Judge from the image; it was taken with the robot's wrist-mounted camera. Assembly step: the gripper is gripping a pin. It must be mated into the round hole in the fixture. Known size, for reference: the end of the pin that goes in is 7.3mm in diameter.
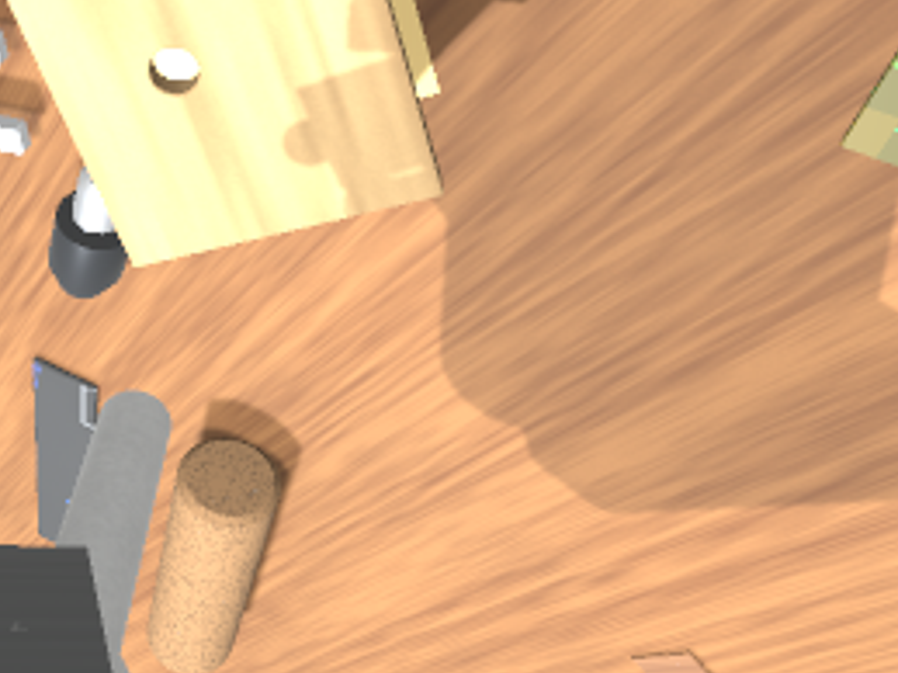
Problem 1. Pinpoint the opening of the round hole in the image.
[173, 72]

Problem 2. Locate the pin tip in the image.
[136, 418]

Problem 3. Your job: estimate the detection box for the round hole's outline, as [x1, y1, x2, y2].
[148, 48, 199, 94]

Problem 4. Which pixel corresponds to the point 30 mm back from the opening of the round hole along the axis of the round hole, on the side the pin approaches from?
[142, 178]

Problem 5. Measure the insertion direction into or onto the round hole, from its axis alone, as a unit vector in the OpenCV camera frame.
[0.15, -0.61, 0.78]

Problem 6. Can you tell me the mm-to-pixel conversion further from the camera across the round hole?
6.0

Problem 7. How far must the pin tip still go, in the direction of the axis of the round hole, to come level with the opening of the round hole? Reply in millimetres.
76 mm

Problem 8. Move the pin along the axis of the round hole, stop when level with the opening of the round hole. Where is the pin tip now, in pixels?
[217, 72]

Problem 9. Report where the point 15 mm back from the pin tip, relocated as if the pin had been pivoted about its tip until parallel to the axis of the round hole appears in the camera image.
[110, 530]

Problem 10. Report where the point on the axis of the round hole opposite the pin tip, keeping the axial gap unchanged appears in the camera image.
[73, 415]

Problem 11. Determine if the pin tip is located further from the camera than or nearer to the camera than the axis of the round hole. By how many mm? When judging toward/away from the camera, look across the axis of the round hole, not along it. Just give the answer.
2 mm nearer

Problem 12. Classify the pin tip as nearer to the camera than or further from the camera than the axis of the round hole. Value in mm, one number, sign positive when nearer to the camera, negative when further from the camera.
2

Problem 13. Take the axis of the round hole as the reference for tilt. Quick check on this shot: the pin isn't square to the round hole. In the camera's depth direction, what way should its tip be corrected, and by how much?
Toward the camera, 13°
